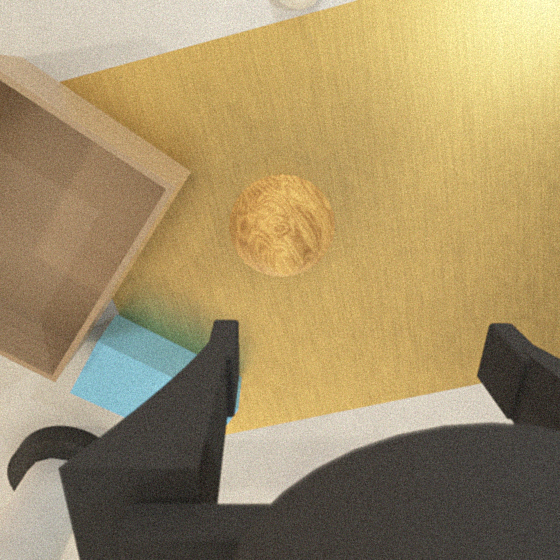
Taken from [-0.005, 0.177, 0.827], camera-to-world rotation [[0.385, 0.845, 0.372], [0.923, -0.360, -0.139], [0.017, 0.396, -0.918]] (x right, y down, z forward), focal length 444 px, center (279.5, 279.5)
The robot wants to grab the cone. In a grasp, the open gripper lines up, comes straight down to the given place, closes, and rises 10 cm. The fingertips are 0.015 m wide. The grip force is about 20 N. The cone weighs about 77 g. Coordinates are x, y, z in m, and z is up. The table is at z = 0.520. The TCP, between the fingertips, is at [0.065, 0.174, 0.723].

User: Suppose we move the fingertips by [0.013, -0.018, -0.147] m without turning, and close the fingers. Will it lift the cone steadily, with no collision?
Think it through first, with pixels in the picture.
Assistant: Open fingertips: [237, 242] and [349, 244]
Their height above the table: 0.056 m
Way in: clear.
The fingers overlap it by 0.019 m from their tips.
Width at the pads: 0.026 m
Once gripped, the pads press on it about 25° from head-on.
Weight: about 77 g
Center of mass: [282, 237], 0.006 m horizontally from the middle of where it's gripped
The pads can hold that.
Answer: Yes.
